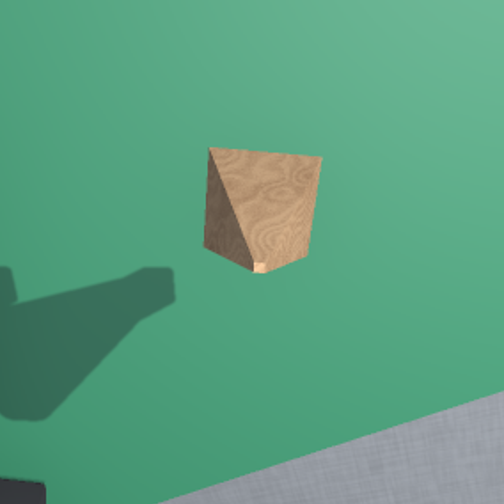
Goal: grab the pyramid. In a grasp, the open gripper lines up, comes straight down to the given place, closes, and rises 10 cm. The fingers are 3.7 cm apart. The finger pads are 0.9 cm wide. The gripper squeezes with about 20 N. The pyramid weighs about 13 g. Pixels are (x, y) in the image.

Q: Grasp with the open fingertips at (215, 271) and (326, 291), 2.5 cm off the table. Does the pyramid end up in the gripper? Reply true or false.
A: false
